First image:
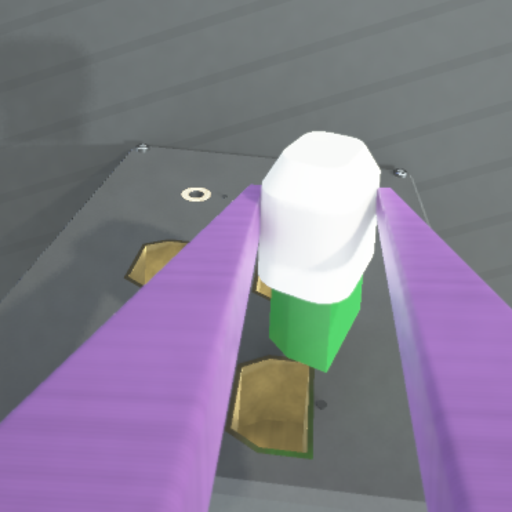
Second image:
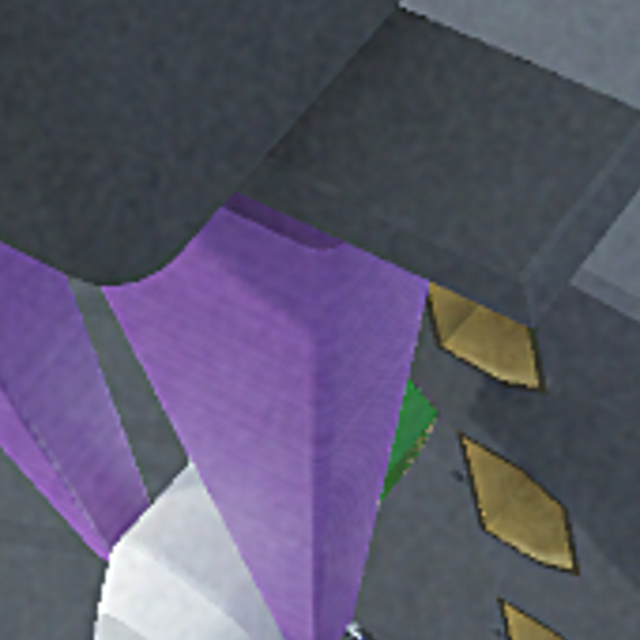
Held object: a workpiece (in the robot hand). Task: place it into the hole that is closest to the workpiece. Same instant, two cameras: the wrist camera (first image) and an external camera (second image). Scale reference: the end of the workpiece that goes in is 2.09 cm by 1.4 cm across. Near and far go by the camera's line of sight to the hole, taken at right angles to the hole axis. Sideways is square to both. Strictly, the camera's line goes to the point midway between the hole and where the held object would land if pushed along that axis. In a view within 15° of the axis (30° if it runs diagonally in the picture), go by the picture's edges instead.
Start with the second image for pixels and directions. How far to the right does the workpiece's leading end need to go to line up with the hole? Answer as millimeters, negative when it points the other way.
2.3

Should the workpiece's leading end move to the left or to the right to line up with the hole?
right

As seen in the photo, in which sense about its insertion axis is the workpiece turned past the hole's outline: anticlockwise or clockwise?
clockwise

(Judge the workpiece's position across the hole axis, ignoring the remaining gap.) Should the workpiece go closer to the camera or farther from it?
Closer

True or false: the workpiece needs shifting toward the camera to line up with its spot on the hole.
True

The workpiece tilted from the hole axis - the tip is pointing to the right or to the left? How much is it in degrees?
1.6° left

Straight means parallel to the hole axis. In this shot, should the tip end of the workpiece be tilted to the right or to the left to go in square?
It should be tilted to the right.

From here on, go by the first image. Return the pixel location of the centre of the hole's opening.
[272, 399]

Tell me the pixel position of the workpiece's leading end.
[313, 328]

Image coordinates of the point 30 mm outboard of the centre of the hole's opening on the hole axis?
[283, 265]

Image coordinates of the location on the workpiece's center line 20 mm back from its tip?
[318, 241]

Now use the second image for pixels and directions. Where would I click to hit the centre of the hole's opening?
[480, 318]

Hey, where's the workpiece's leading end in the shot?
[380, 397]

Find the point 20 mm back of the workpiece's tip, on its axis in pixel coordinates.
[268, 525]

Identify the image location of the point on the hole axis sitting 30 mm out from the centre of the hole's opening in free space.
[305, 509]

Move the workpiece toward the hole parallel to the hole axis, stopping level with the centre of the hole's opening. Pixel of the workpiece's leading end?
[439, 333]

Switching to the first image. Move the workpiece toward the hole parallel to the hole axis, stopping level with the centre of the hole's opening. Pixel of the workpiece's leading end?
[309, 372]
